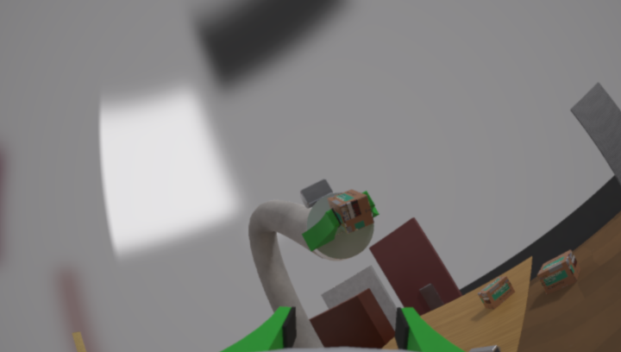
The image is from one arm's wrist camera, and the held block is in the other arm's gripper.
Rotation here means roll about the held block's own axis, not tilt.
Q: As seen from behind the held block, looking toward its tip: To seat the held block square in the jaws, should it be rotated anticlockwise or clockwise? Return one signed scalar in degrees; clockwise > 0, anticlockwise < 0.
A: 7
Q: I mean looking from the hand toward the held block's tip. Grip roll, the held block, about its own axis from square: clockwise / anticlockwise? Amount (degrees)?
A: 7 degrees anticlockwise
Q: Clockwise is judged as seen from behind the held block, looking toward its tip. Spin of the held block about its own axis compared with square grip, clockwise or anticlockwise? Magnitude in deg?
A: 7 degrees anticlockwise
